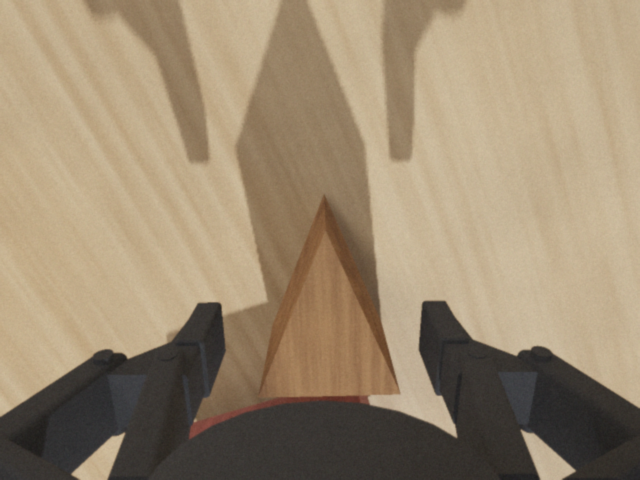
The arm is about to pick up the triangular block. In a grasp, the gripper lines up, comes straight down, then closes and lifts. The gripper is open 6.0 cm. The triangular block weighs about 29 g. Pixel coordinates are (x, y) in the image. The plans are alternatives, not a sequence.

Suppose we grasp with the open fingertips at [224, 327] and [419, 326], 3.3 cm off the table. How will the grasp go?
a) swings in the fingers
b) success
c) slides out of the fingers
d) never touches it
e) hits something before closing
b

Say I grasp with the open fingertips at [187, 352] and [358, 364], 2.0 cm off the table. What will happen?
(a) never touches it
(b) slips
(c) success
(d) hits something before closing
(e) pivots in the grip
d

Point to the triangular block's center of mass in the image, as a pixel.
[327, 310]

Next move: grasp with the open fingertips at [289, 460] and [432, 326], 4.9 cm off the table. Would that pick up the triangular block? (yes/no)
no

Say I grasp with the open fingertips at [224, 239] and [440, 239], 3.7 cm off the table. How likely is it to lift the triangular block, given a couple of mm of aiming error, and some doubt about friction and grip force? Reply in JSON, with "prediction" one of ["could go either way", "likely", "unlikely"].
{"prediction": "likely"}
